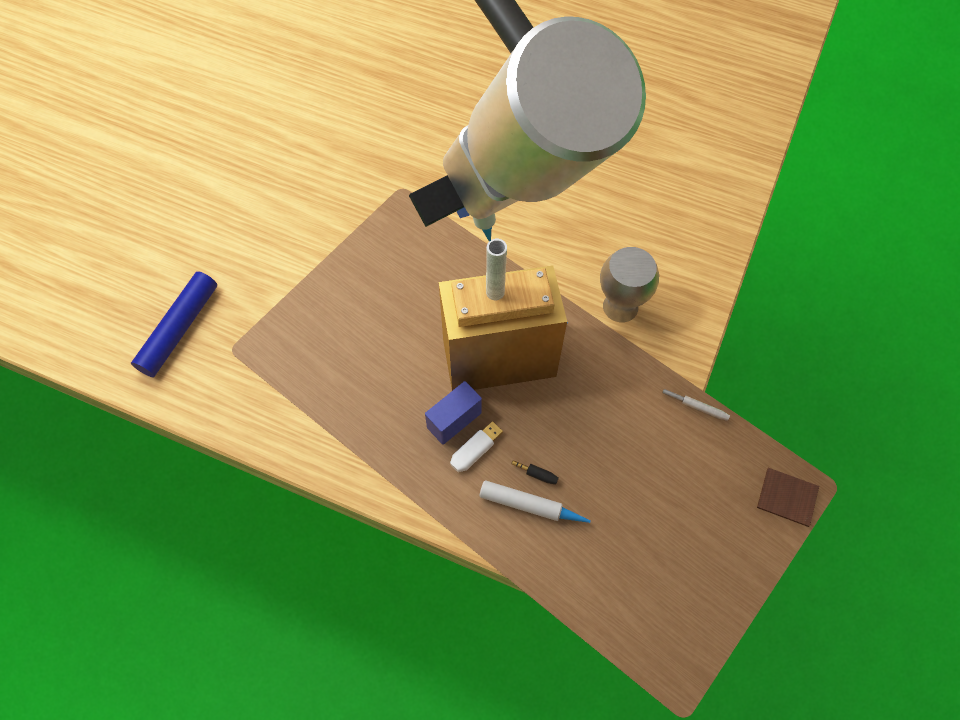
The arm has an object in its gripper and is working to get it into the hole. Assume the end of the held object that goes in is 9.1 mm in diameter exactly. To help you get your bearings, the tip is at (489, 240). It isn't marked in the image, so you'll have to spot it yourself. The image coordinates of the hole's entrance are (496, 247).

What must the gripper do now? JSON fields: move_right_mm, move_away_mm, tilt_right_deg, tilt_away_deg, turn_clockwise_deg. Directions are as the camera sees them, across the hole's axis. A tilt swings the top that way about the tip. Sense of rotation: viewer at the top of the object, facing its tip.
{"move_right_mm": 4.9, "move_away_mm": 2.2, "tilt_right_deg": 8, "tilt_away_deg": 3, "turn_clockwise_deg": 0}
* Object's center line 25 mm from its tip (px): (484, 219)
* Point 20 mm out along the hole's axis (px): (497, 229)
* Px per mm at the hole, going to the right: 1.5
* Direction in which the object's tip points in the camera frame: [0.13, 0.38, 0.91]
